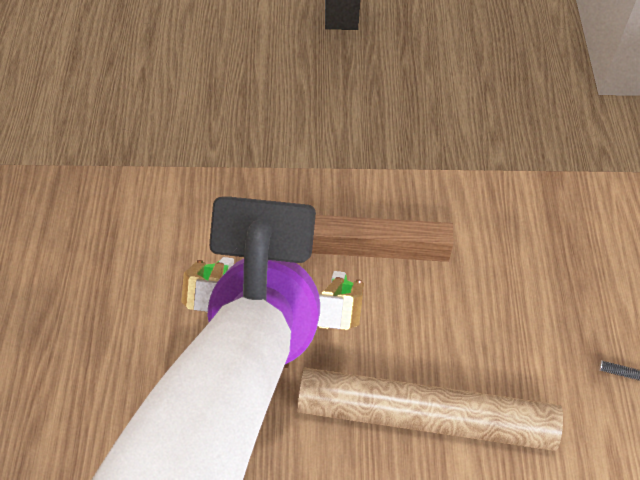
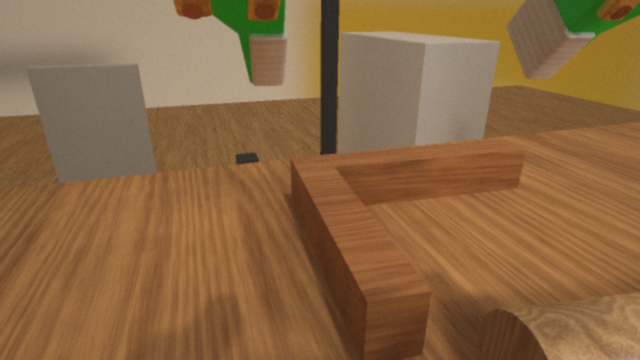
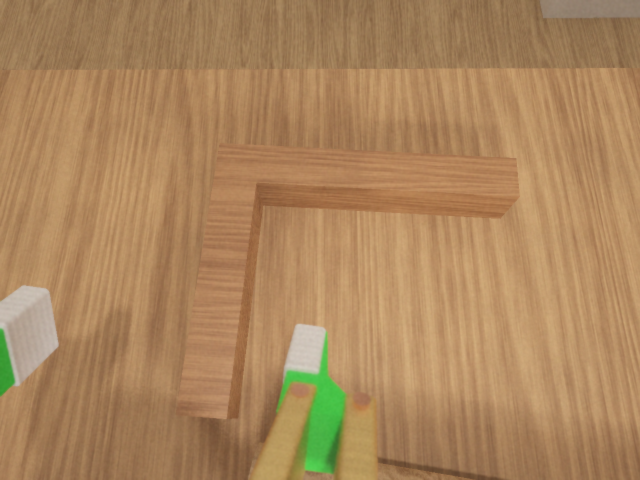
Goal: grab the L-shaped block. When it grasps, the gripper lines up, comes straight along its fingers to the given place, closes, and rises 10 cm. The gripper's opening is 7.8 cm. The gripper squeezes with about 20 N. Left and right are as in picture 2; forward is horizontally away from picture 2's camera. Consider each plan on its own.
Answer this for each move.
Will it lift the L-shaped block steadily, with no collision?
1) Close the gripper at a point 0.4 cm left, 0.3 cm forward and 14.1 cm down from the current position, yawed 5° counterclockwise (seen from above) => No
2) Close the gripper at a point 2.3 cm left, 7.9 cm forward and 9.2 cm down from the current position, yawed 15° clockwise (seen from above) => Yes
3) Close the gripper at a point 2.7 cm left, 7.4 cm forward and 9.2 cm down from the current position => Yes
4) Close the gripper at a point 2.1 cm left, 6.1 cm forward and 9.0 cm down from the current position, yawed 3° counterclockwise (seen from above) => Yes
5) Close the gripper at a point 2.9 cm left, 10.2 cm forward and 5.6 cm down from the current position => No
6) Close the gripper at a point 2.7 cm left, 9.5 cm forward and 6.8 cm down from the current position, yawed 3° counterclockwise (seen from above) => No
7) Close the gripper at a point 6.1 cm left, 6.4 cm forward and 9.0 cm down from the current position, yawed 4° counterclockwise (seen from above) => No
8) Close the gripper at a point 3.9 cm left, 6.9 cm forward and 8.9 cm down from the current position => Yes
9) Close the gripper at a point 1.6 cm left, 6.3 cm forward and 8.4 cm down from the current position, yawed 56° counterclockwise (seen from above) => No
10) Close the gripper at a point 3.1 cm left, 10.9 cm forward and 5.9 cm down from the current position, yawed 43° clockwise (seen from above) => No
